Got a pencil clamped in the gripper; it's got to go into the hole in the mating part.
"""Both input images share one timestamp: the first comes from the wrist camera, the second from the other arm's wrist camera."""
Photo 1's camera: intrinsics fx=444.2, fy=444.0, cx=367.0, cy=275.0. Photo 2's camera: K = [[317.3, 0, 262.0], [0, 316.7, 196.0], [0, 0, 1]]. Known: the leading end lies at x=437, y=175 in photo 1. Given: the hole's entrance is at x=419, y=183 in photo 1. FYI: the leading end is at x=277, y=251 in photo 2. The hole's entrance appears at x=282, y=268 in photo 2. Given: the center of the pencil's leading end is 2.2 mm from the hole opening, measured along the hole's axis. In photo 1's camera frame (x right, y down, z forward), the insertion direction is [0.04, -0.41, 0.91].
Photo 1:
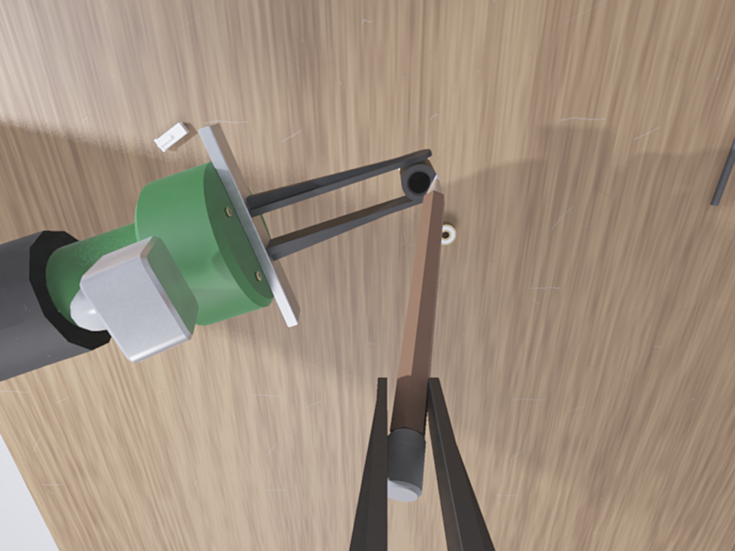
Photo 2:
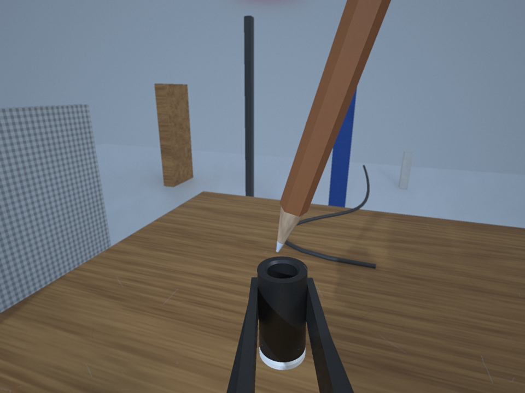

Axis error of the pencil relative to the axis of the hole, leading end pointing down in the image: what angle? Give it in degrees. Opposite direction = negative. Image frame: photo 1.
-19
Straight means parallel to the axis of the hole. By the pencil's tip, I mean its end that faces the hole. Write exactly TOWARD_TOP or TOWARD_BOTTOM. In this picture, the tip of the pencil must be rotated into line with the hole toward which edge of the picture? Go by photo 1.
TOWARD_BOTTOM
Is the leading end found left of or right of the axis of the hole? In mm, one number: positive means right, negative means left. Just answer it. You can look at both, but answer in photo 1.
+7.7
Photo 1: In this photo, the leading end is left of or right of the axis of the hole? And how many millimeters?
7.7 mm right
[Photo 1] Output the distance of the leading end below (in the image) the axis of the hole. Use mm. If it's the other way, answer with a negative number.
-4.0
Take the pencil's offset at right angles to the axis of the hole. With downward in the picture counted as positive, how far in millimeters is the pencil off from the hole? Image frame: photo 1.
-4.0 mm
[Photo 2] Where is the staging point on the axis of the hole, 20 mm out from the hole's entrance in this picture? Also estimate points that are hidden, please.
x=282, y=215
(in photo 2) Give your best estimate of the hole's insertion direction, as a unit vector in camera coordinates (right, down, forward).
[0.02, 0.95, 0.31]
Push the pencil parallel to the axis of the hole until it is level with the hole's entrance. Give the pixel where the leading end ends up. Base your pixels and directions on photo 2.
x=277, y=256
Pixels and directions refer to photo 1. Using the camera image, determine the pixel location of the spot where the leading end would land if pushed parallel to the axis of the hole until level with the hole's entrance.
x=436, y=174
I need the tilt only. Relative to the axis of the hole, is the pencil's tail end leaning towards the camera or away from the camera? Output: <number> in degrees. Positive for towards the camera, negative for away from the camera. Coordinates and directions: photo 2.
+13
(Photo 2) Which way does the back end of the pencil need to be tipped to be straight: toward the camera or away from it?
The back end needs to be tipped away from the camera.
